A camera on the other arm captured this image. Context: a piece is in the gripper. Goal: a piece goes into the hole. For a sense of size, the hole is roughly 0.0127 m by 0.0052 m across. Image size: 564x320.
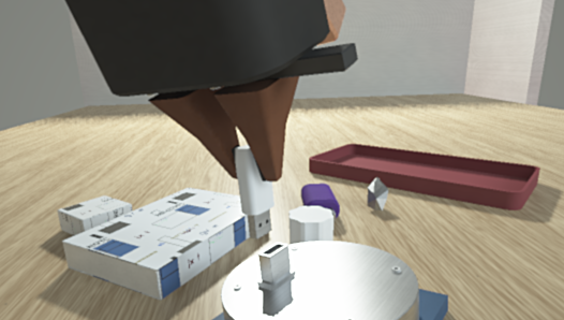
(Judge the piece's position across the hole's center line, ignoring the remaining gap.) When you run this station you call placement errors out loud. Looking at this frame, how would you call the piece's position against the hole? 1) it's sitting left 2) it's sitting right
1
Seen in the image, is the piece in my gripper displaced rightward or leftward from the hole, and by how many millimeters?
Leftward, 5 mm
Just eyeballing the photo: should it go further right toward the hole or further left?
It should go further right.
